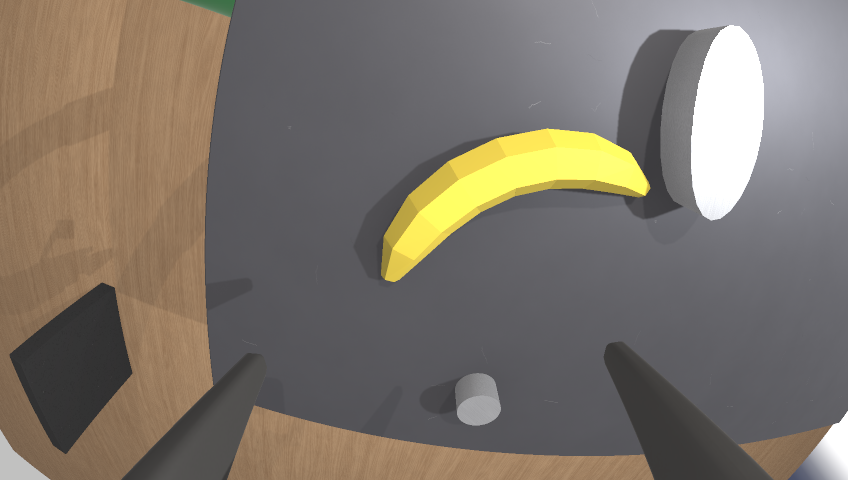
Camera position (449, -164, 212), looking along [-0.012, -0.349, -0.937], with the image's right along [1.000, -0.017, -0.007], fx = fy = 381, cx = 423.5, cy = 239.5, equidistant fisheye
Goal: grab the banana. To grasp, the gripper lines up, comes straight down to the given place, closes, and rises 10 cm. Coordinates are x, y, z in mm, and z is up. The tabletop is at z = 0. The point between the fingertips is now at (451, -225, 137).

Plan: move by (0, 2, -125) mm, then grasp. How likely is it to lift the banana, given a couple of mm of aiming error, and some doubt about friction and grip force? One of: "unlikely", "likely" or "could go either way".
could go either way
